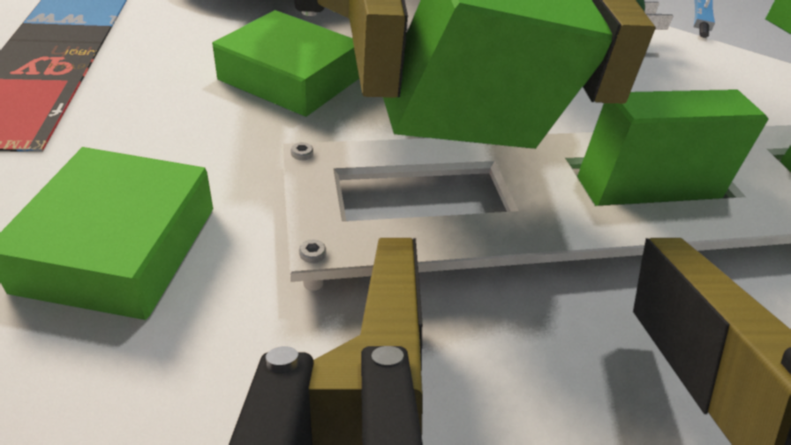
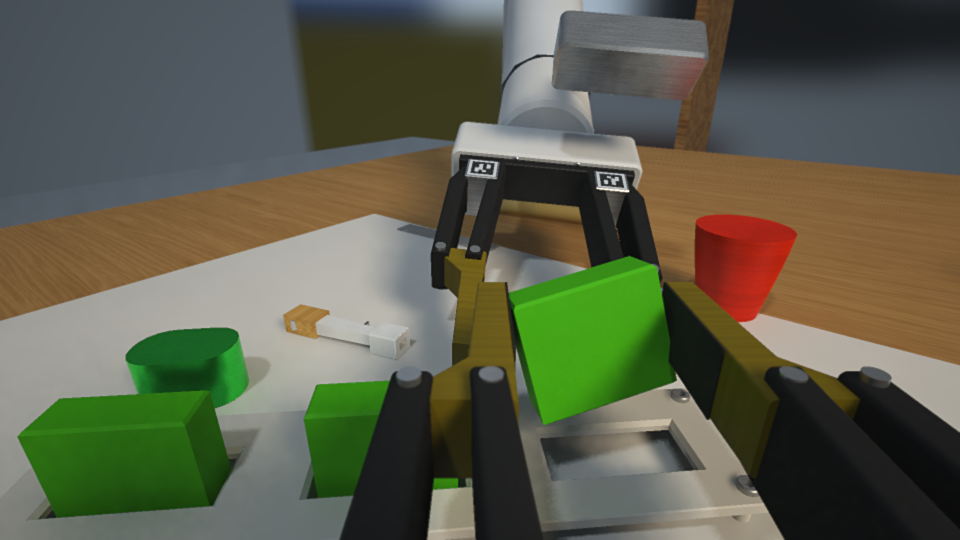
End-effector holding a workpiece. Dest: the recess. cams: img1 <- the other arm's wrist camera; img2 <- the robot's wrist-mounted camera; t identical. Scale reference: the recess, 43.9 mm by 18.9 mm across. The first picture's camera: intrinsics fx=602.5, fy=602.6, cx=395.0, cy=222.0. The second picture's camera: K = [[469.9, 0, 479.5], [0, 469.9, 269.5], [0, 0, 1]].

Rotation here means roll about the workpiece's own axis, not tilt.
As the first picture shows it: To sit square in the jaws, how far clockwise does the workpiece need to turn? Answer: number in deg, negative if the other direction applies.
9

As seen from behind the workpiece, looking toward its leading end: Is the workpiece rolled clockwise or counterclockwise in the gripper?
counterclockwise

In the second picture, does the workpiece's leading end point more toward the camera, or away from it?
away

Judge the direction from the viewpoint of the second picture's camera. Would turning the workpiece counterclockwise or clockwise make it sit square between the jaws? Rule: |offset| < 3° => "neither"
clockwise

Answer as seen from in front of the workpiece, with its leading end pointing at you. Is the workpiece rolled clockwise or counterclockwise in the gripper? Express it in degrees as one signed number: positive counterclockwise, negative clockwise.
-9
